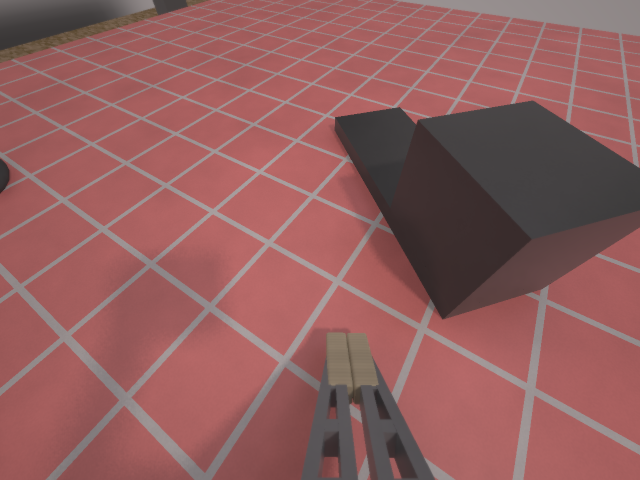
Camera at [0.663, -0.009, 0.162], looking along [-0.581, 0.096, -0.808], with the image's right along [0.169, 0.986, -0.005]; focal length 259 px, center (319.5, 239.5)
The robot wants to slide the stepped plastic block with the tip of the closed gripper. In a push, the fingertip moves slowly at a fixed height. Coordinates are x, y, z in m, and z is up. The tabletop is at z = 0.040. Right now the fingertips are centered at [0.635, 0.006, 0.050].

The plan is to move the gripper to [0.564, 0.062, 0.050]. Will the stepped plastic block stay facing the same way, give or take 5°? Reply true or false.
false

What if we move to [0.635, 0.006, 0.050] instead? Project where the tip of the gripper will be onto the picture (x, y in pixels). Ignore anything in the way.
[345, 339]
